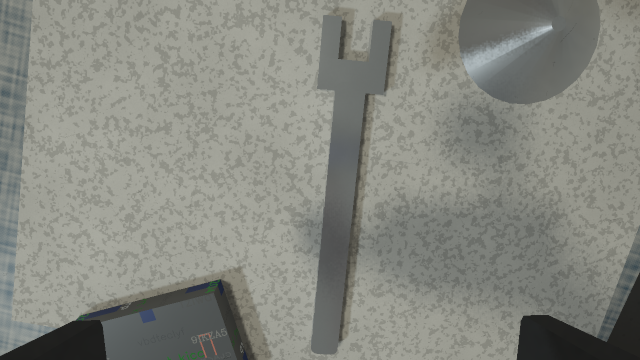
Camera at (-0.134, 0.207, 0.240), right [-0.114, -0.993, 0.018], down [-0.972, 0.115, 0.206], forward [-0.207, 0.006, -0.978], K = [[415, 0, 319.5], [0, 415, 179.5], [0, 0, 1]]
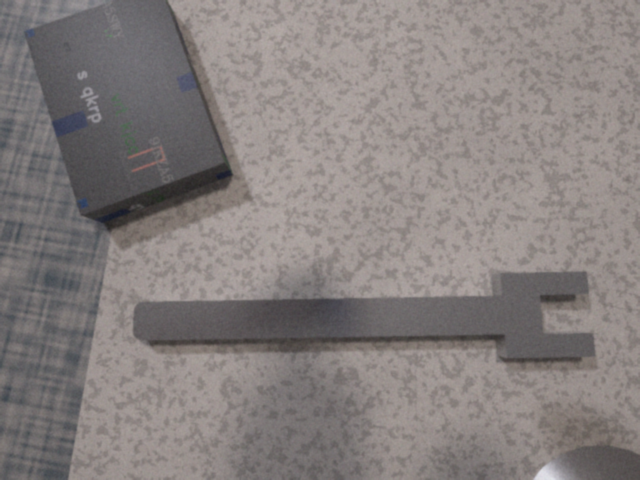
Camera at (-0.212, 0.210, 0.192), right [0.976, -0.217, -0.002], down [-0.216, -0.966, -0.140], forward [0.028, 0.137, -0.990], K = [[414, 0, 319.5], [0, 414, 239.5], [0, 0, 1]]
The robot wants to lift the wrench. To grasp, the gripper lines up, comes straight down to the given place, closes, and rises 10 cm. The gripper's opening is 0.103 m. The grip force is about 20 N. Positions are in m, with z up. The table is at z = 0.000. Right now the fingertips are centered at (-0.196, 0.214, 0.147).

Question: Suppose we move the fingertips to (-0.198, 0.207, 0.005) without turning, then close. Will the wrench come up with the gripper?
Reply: Yes.

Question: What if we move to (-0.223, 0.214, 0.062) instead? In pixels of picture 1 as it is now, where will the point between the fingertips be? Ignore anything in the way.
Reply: (319, 288)

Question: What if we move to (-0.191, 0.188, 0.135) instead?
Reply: (404, 294)

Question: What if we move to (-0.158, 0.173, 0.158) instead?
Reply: (489, 189)

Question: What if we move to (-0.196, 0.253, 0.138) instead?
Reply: (167, 343)

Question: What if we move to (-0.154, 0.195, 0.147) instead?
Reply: (374, 174)

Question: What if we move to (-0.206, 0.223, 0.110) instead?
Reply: (289, 311)

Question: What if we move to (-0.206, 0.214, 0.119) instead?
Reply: (317, 322)
